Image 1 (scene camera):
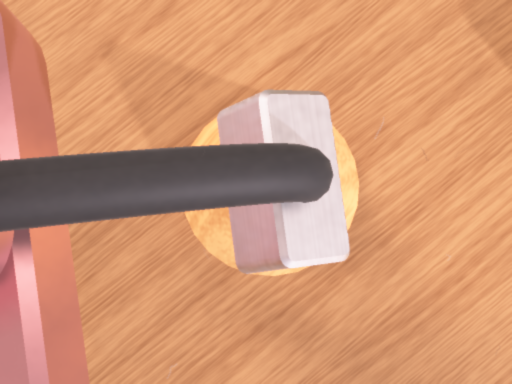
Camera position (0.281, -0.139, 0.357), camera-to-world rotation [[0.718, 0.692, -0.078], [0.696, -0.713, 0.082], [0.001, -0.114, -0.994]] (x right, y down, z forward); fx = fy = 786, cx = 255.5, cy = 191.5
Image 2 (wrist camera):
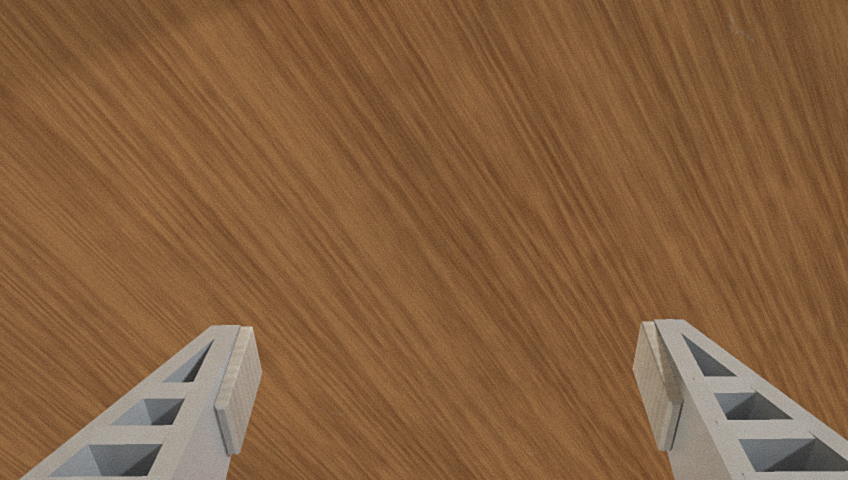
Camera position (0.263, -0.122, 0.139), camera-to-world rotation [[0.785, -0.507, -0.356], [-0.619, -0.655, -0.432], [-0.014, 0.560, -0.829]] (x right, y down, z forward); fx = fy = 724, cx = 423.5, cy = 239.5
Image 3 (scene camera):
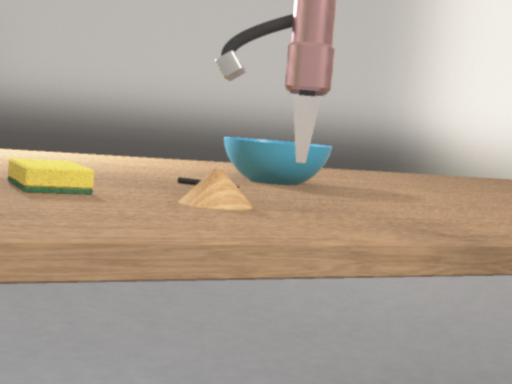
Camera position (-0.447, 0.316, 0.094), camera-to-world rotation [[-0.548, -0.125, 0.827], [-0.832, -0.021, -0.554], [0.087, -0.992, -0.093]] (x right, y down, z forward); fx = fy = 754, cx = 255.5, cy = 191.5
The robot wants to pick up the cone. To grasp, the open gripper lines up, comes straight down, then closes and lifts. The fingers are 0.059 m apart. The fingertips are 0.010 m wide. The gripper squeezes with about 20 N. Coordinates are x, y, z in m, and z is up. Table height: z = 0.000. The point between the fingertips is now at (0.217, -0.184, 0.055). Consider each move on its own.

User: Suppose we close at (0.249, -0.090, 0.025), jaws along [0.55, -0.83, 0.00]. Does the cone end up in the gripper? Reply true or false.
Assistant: false

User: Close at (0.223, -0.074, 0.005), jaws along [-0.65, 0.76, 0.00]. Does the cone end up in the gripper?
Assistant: No
